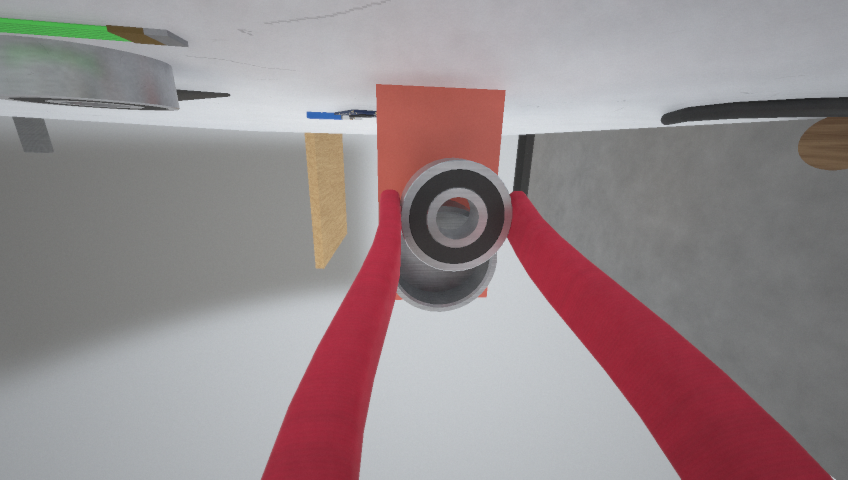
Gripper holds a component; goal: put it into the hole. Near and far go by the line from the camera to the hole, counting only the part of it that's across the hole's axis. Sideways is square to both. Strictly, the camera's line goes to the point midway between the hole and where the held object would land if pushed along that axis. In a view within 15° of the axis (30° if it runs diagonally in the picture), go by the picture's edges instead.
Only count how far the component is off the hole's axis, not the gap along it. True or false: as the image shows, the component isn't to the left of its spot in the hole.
True
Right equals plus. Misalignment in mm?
12.1 mm
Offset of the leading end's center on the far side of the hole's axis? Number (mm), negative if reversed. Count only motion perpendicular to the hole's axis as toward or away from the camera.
-16.3
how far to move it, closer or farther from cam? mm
farther, 16.3 mm
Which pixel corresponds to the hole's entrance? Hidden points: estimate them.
(442, 261)
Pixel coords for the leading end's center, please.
(450, 210)
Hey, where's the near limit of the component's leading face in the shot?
(425, 165)
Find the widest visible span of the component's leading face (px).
104 px
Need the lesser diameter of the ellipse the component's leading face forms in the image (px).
98 px
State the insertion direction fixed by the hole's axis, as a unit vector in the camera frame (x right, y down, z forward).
[-0.11, -0.30, 0.95]
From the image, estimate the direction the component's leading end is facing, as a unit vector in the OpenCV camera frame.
[-0.11, -0.30, 0.95]
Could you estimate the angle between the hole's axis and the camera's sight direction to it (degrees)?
23°
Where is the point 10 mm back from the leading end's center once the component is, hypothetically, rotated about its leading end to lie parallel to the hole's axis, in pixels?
(456, 217)
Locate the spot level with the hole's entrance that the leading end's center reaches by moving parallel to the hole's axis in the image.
(449, 209)
